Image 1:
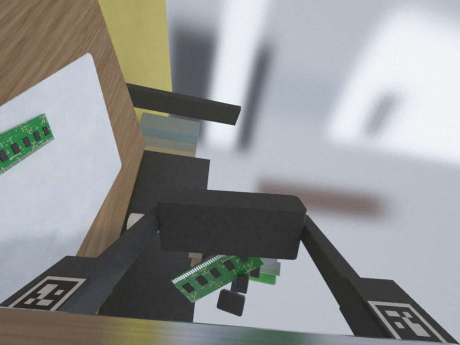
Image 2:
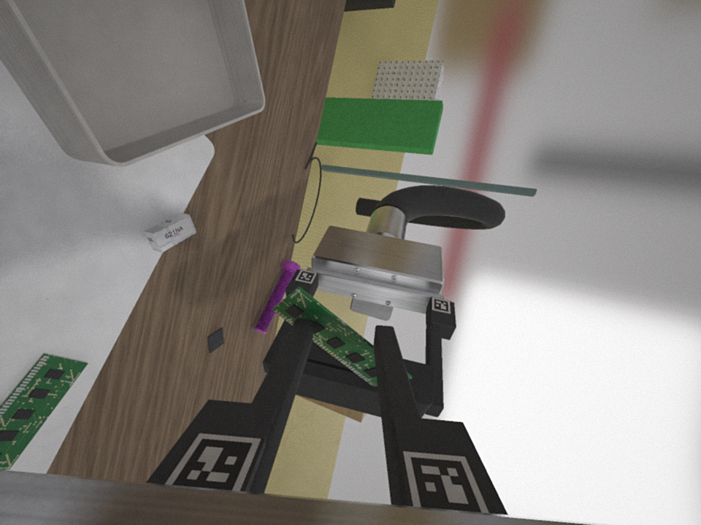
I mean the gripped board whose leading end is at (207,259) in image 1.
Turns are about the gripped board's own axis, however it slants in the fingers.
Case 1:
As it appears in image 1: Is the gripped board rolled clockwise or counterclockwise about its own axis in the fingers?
counterclockwise
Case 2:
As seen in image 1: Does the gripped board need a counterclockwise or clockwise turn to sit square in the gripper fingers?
clockwise
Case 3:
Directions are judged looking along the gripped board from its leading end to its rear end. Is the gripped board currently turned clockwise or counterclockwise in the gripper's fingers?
counterclockwise
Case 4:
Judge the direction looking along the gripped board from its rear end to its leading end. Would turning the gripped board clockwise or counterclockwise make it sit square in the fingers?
counterclockwise
